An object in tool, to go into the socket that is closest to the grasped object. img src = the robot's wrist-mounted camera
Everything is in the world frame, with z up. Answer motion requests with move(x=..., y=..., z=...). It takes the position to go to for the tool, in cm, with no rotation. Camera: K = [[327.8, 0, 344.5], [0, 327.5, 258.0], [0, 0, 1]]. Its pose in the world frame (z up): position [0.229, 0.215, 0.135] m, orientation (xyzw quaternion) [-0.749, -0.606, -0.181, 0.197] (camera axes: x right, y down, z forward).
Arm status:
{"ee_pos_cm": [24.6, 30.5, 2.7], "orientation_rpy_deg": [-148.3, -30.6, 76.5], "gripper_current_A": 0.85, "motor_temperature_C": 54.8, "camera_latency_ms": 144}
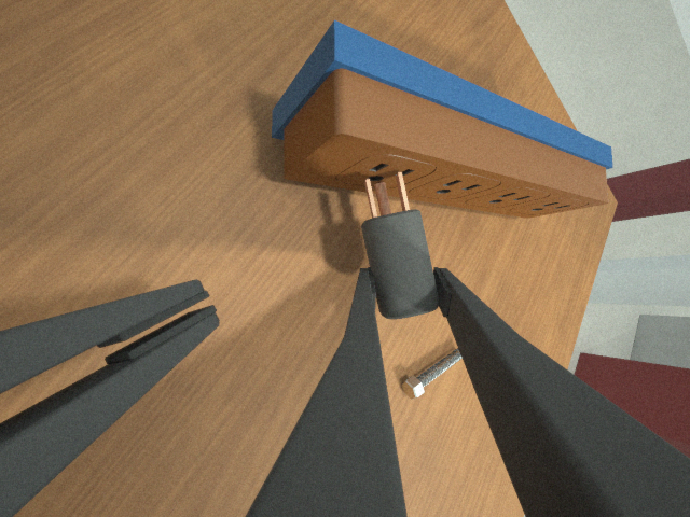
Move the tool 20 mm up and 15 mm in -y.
move(x=24.6, y=29.0, z=4.7)
